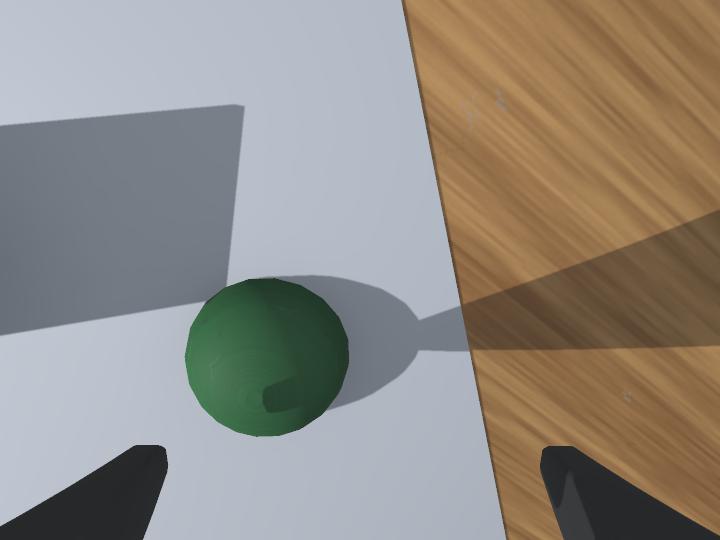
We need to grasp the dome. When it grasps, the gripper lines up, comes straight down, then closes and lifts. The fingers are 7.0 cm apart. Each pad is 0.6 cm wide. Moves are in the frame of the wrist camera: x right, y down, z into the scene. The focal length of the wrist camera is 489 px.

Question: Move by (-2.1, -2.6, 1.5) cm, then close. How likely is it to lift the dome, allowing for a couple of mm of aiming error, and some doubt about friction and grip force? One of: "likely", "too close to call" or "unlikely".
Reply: unlikely

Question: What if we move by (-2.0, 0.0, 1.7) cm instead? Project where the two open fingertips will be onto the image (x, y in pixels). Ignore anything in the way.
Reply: (105, 428) and (422, 429)

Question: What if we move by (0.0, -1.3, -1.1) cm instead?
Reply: (140, 403) and (565, 405)
